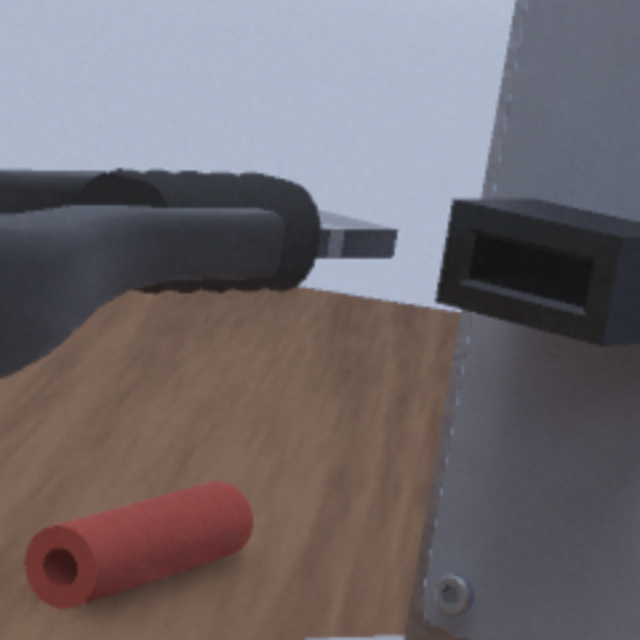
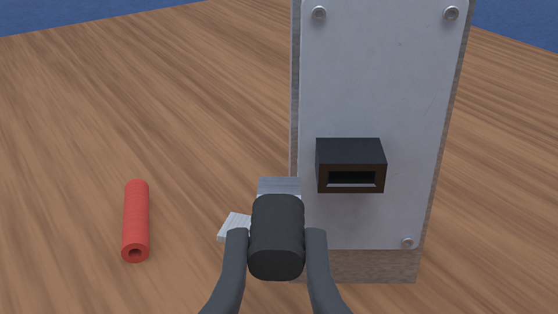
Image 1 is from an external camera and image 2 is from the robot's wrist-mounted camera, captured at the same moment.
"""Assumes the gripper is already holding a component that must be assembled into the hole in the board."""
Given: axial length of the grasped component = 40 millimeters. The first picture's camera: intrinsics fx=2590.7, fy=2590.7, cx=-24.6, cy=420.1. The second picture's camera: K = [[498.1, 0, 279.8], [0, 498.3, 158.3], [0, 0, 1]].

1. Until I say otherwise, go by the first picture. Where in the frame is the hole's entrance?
(525, 270)
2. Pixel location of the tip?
(352, 232)
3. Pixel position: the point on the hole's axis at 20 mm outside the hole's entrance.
(420, 274)
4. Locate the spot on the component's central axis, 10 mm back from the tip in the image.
(298, 231)
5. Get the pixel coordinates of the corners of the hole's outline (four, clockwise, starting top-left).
(472, 234), (589, 262), (580, 308), (464, 279)
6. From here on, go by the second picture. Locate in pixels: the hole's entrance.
(352, 178)
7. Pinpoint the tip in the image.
(279, 180)
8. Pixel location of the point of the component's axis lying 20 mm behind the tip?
(277, 218)
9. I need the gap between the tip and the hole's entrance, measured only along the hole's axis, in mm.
0.3 mm
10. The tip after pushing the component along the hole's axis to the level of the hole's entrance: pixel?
(279, 179)
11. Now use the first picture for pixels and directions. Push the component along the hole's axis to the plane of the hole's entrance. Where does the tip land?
(354, 232)
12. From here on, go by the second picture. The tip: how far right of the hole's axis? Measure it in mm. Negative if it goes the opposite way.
-24.2
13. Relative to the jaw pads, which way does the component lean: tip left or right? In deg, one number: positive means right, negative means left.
1.6
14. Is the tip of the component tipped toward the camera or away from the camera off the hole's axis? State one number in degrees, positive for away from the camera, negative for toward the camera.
0.5
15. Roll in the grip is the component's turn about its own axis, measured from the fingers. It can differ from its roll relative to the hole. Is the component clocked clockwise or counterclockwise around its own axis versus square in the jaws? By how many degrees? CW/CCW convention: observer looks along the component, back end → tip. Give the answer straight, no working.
0.0 degrees
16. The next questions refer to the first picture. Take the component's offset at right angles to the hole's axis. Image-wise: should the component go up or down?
Down
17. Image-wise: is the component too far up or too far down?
Too far up
